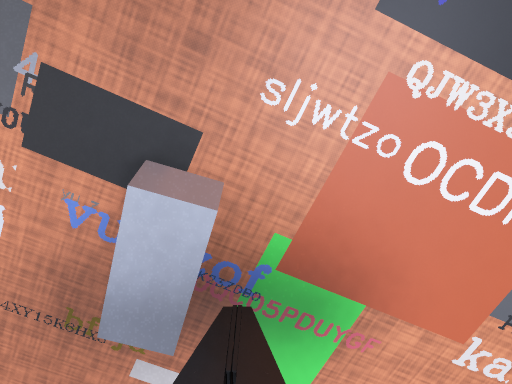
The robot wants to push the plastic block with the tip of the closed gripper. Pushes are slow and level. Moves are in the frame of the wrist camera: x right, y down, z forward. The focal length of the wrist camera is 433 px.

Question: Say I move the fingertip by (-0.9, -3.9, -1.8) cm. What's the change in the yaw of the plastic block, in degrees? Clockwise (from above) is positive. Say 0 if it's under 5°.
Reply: -18

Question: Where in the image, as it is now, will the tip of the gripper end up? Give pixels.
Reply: (205, 206)

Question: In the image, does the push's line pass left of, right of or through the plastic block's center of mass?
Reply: Right of it

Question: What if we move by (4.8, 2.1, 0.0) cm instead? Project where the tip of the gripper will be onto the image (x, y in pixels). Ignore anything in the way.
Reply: (373, 374)
